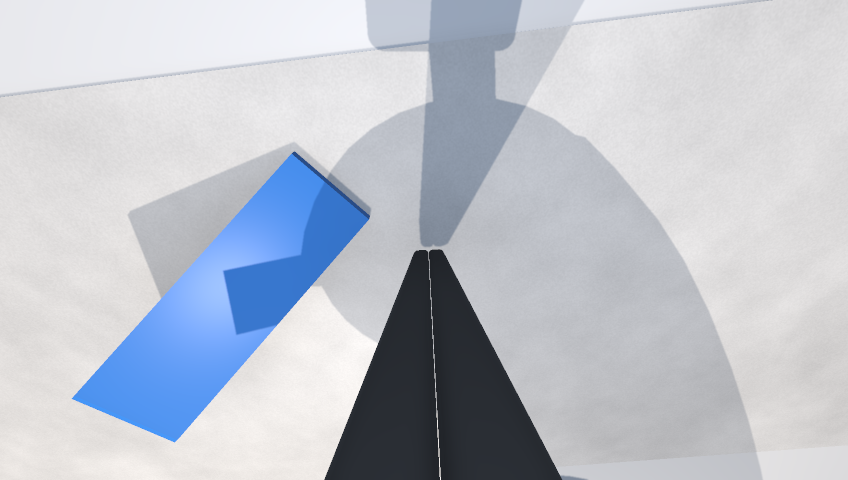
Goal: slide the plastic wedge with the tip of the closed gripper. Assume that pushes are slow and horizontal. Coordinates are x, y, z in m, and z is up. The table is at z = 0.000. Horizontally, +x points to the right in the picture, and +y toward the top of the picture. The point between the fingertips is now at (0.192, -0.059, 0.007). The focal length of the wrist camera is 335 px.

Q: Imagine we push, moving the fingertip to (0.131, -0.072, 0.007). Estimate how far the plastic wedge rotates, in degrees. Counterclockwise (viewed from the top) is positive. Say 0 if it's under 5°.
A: 22

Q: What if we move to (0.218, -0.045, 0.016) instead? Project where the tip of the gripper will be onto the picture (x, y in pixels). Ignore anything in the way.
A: (513, 239)

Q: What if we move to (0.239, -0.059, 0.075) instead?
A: (697, 458)
